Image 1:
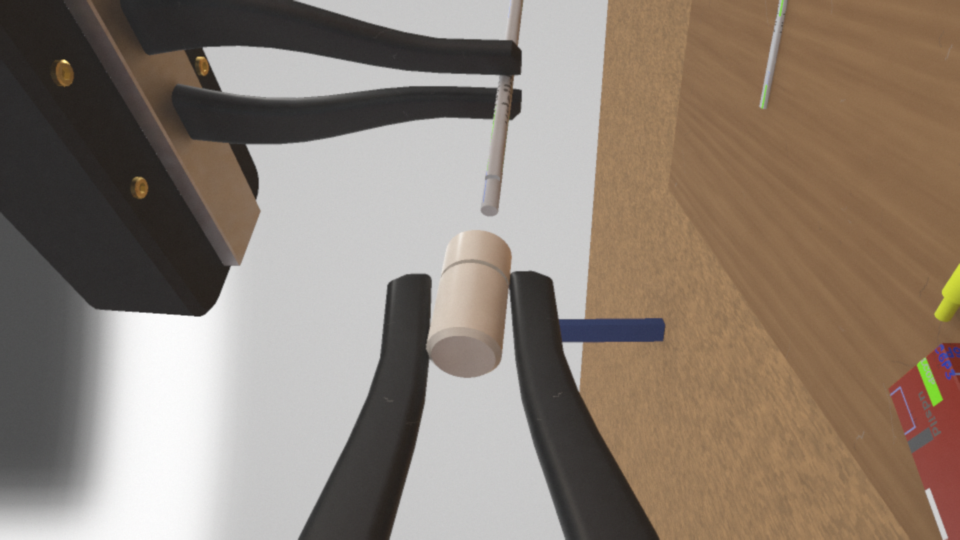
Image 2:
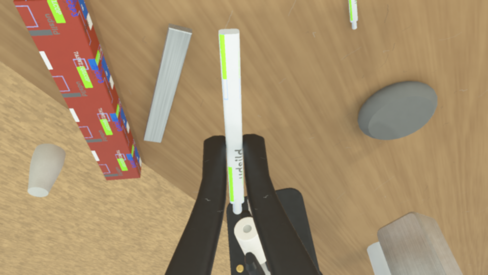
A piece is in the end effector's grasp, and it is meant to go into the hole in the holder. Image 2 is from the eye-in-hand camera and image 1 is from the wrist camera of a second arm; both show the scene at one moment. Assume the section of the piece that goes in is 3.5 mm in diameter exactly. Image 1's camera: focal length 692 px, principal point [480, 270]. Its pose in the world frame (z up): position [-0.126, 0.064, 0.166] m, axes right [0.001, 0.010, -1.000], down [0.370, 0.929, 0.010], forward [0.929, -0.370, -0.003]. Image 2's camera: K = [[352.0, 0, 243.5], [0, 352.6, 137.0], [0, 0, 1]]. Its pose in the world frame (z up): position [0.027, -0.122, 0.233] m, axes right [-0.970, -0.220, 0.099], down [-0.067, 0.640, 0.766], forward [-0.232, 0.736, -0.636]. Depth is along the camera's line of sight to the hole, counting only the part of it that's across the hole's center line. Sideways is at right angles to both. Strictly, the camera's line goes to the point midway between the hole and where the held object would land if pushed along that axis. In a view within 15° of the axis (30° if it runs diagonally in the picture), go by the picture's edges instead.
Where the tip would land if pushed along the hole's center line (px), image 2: [244, 227]
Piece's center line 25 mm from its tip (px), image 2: [235, 170]
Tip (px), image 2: [237, 210]
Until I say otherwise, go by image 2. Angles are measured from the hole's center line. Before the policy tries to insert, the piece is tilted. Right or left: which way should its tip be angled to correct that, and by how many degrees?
Right, 12 degrees
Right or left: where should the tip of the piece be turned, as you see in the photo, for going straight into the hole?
right
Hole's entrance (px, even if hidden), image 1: [479, 254]
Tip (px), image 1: [489, 211]
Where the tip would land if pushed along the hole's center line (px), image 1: [482, 258]
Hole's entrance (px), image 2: [247, 228]
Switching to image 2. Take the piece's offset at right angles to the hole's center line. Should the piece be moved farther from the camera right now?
No
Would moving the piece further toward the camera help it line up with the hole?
Yes
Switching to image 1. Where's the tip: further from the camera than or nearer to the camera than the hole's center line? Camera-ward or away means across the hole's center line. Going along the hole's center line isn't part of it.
Further
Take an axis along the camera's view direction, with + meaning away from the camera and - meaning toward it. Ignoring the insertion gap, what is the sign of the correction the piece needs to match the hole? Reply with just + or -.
-
